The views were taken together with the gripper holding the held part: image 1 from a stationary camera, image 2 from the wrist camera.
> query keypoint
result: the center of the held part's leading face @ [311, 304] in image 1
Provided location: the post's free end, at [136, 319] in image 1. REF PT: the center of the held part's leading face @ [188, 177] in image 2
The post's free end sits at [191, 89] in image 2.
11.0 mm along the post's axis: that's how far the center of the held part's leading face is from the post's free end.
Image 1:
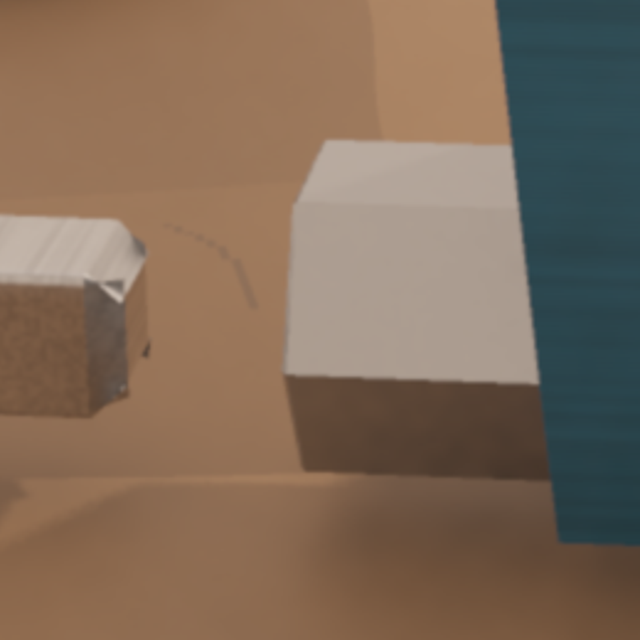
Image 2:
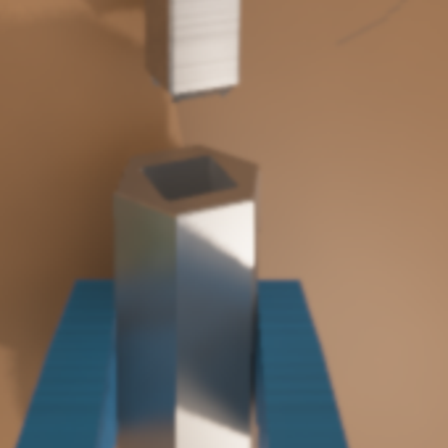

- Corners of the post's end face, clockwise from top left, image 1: [148, 235], [153, 351], [124, 405], [119, 286]
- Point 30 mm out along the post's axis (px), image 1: [627, 339]
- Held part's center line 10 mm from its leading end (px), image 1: [476, 309]
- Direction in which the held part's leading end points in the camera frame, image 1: [-1.00, -0.03, 0.07]
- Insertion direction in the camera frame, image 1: [-1.00, -0.03, 0.07]
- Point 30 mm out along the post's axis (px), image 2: [189, 302]
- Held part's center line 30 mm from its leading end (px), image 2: [188, 386]
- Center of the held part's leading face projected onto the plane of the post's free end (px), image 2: [189, 96]
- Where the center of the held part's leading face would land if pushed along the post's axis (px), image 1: [131, 297]
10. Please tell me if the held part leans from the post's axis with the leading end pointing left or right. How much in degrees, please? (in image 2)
0°
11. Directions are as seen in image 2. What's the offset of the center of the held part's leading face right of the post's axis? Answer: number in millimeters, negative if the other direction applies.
-0.2
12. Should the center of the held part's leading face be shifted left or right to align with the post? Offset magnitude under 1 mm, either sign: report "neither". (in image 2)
neither
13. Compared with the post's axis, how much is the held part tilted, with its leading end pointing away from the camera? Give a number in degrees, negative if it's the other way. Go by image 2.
0
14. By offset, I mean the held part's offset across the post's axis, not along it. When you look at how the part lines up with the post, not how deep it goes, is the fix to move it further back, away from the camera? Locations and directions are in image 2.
Yes
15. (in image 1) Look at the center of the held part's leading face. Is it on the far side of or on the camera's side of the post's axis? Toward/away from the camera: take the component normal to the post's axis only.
Camera's side
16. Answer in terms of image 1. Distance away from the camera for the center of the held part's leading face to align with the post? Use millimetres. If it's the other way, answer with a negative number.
1.7
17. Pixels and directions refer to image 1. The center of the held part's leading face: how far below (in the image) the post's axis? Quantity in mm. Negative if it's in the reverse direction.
-1.3
